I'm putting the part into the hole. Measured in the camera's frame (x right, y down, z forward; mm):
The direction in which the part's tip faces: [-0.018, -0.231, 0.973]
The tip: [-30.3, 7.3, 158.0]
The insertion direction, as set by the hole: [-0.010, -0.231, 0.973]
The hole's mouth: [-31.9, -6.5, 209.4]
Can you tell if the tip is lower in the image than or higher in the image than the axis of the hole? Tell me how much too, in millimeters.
2 mm lower

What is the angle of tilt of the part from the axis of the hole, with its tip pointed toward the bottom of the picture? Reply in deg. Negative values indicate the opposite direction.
0

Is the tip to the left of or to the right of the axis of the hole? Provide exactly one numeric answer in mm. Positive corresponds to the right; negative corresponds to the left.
1
